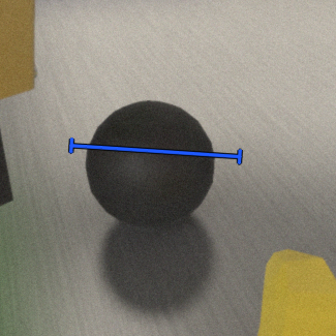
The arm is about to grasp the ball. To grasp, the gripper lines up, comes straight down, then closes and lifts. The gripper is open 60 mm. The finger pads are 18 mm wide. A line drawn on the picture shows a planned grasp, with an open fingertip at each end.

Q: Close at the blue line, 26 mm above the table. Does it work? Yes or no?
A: Yes
